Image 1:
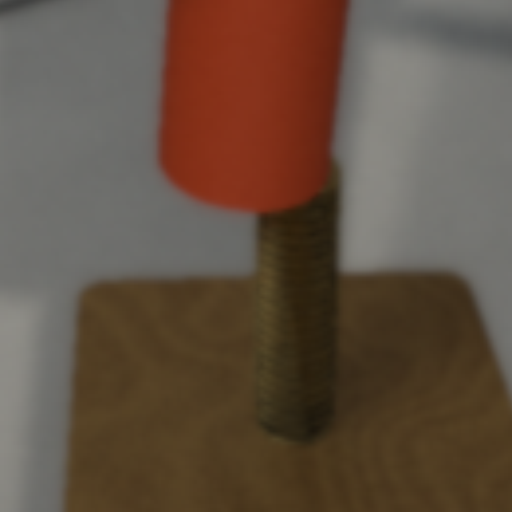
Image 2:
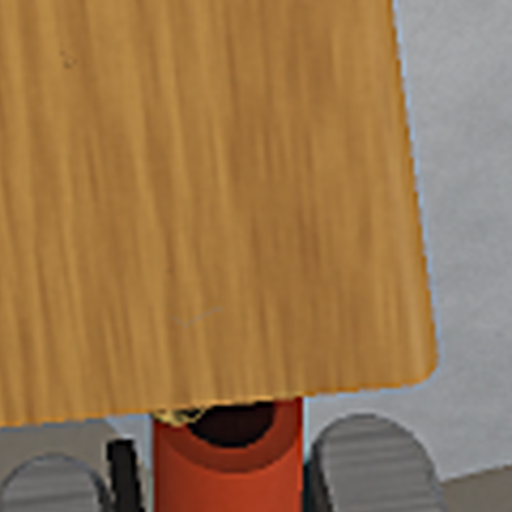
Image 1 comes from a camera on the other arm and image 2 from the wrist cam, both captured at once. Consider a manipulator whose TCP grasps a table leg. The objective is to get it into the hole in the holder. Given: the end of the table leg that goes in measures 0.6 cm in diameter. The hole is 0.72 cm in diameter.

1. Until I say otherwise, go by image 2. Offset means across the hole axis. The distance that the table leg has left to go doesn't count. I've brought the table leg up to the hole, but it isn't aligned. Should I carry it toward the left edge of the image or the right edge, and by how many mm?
The right edge, 3.9 mm
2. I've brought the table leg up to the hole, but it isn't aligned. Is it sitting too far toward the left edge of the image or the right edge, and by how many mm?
The left edge, 3.9 mm
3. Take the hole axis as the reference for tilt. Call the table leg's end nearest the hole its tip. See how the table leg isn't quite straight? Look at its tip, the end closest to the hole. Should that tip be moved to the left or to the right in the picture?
Left
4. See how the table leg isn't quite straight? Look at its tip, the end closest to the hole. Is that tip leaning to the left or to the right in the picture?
Right
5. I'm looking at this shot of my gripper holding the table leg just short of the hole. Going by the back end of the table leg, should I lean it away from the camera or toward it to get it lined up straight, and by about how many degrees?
Away from the camera, 2°
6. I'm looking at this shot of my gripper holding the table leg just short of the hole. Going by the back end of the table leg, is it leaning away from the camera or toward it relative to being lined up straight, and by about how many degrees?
Toward the camera, 2°
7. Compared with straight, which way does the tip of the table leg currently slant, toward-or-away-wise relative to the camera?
Away from the camera
